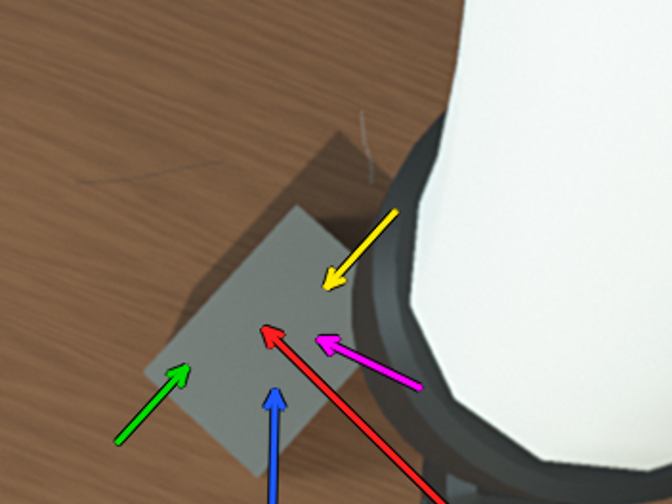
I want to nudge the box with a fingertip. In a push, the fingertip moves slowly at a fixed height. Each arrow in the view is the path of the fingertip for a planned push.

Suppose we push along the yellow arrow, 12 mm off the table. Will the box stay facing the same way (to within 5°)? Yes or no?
Yes
